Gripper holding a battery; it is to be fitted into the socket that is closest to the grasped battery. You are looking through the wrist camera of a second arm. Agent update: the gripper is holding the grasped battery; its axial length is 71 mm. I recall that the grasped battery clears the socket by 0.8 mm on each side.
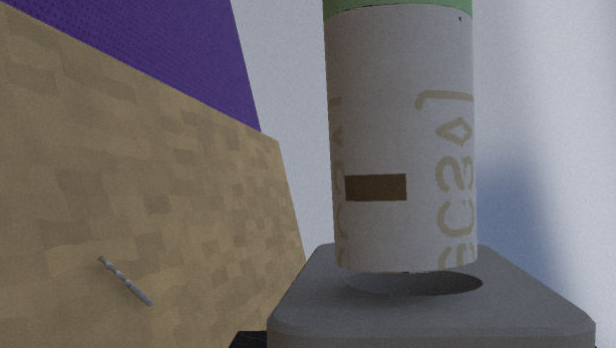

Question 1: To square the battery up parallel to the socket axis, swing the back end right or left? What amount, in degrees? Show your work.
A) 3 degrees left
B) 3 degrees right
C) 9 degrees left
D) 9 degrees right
Leading end at [406, 261]
30 mm back along its center line: [398, 54]
If it were straight, that would be at [408, 54]
The difference has a component of 9.7 px left
At about 7.0 px/mm, that's 9.7 / 7.0 = 1.4 mm
Its back end leans asin(1.4 / 30) = 3° that way, so its leading end points right
Final answer: B

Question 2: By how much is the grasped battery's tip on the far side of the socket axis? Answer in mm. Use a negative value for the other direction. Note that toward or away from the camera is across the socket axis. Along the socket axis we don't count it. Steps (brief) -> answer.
Leading end at [406, 261], socket at [414, 280]
Gap along the axis ≈ 4.6 mm
Pushed straight in, it lands at [405, 292]
Its miss has a component of 11.5 px toward the camera
Scale that way ≈ 1.32 px/mm
Offset = 11.5 / 1.32 = 8.7 mm
Final answer: -8.7

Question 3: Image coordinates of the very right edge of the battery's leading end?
[476, 259]

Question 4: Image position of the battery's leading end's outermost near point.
[405, 274]

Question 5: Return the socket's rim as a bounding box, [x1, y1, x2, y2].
[346, 268, 482, 295]

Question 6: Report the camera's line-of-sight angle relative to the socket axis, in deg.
79 degrees

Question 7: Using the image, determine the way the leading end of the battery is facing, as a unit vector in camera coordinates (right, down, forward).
[0.04, 0.99, 0.12]

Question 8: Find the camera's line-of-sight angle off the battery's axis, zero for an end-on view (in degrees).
80 degrees

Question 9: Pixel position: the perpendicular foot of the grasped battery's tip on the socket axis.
[414, 252]
